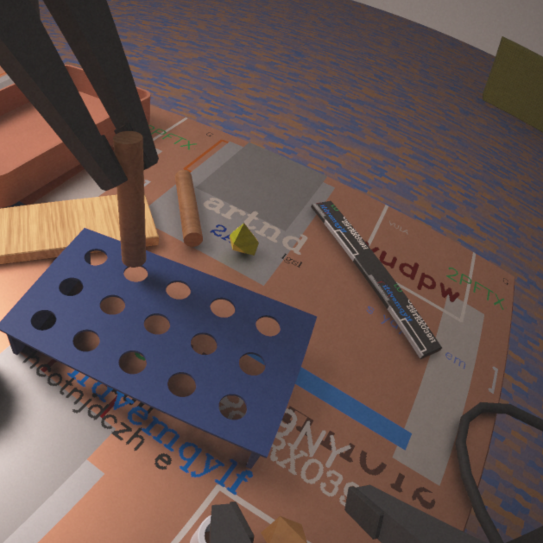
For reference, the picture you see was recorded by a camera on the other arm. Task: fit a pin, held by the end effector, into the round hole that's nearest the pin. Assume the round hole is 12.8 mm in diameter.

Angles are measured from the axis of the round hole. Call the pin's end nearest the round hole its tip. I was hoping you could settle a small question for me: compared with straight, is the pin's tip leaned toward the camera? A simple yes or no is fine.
Yes

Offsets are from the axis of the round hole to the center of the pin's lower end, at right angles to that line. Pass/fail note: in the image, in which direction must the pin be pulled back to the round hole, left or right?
Right

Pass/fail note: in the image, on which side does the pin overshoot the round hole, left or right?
Left

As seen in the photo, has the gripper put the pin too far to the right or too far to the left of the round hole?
It has put it too far to the left.

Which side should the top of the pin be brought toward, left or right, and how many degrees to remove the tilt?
Right, 3°
